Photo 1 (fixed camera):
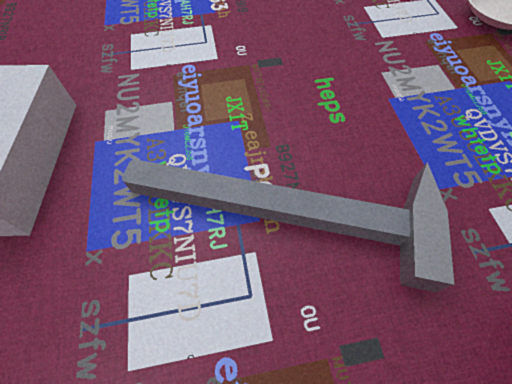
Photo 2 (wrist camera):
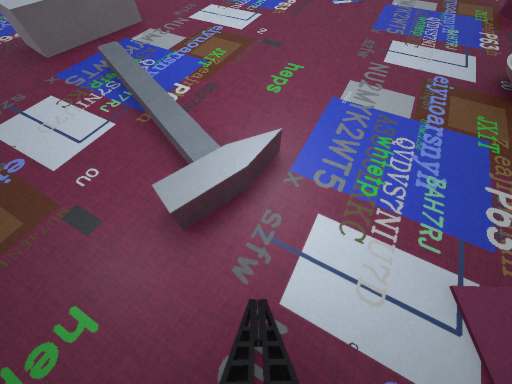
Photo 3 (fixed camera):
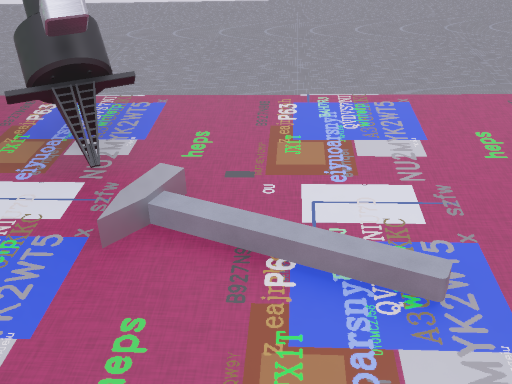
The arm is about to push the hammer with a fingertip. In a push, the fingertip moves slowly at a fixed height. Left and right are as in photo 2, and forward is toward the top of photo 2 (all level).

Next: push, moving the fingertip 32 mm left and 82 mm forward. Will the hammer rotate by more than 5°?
No.

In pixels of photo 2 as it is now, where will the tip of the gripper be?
[212, 175]

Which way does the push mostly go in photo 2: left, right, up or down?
up

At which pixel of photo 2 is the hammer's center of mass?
[206, 163]

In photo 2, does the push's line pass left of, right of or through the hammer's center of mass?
Through it

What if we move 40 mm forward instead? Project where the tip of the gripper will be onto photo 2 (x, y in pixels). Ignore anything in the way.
[257, 229]

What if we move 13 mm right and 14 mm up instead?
[285, 298]

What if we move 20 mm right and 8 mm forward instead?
[294, 285]

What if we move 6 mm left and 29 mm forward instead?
[247, 246]

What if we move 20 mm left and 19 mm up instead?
[213, 297]

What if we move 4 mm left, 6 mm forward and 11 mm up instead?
[248, 286]
